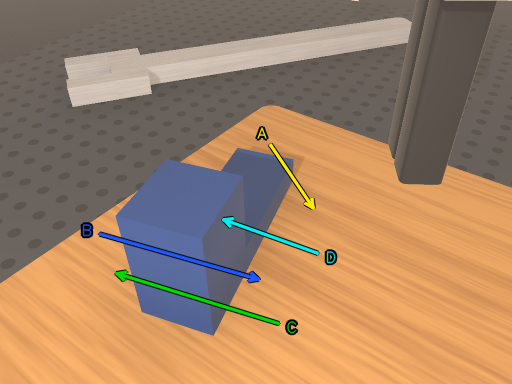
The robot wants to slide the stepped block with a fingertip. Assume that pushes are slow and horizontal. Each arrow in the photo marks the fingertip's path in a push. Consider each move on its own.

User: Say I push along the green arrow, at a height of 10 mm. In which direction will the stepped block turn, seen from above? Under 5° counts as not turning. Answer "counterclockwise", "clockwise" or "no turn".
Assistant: clockwise

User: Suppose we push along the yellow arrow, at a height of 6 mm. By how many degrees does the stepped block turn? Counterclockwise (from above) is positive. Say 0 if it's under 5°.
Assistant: -27
